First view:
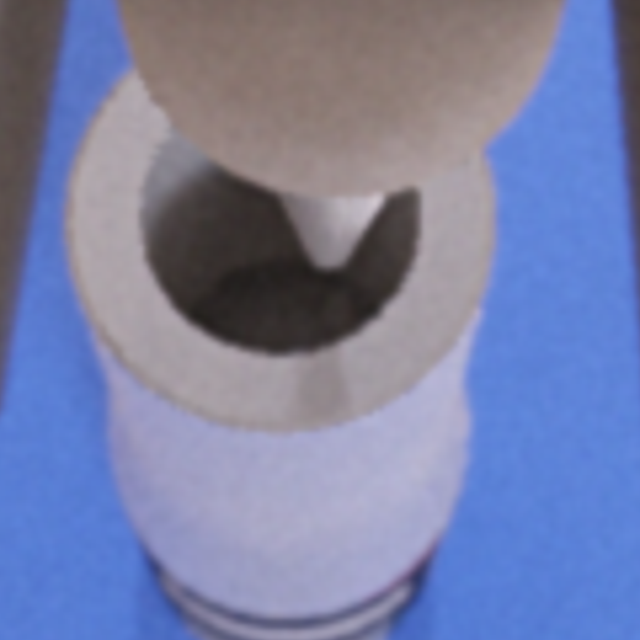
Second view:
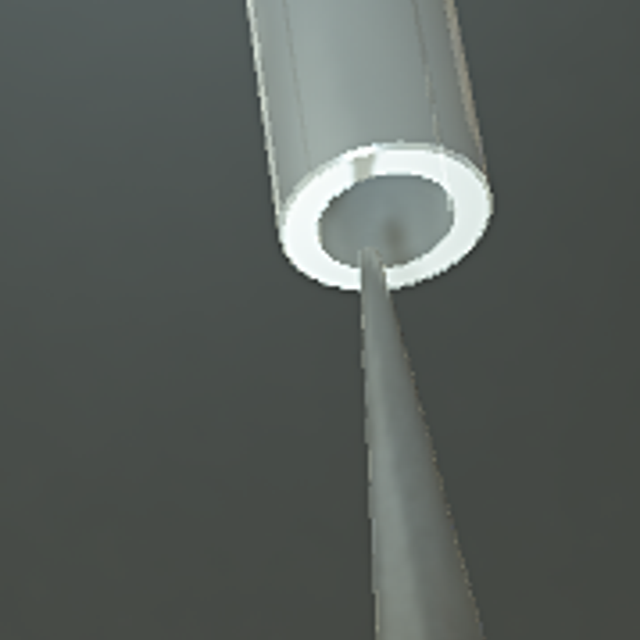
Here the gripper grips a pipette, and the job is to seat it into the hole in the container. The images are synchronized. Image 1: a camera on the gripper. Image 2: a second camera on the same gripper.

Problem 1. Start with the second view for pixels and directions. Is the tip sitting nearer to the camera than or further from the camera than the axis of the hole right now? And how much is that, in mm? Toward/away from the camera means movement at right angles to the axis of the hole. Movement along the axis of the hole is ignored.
2.3 mm nearer
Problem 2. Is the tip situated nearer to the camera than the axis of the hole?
yes
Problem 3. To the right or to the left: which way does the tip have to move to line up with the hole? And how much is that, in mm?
1.8 mm right
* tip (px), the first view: [328, 246]
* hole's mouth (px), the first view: [281, 215]
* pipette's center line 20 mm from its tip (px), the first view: [333, 141]
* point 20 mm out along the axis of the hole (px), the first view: [277, 109]
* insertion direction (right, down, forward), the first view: [-0.04, 0.26, 0.96]
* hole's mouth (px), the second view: [385, 222]
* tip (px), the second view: [368, 253]
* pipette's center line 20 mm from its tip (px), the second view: [400, 453]
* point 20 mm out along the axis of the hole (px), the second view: [417, 417]
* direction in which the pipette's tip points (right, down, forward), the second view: [-0.08, -0.90, 0.44]
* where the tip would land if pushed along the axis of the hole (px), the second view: [361, 208]
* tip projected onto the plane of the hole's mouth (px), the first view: [328, 268]
